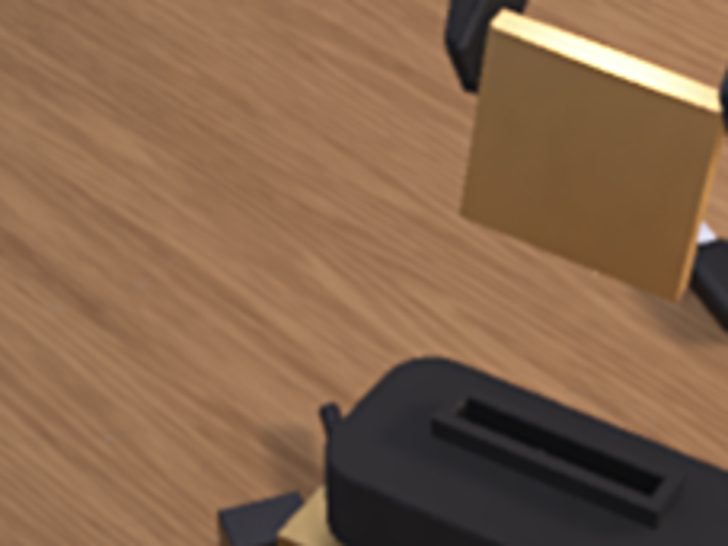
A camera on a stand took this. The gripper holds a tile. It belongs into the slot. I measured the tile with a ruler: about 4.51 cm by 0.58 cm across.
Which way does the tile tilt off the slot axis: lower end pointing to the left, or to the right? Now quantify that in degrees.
Left, 6°
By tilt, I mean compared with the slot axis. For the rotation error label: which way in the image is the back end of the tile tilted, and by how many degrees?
Right, 6°
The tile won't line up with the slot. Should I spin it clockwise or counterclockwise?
Spin it 6° clockwise.
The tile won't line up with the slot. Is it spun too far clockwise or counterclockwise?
It's spun 6° too far counterclockwise.
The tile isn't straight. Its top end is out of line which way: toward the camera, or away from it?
toward
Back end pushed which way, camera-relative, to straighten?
Away from the camera.
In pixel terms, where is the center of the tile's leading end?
[571, 251]
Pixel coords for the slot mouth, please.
[557, 445]
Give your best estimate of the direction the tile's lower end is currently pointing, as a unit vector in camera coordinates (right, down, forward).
[-0.13, 0.76, 0.64]
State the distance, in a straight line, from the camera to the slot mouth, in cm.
45.7 cm
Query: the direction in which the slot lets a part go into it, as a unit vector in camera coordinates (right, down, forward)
[-0.02, 0.80, 0.59]
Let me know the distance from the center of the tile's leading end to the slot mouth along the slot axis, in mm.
49.2 mm
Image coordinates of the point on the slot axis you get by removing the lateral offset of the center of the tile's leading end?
[568, 255]
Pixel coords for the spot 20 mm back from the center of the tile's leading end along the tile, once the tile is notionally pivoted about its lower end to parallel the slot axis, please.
[576, 166]
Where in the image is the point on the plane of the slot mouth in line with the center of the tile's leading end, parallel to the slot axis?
[559, 442]
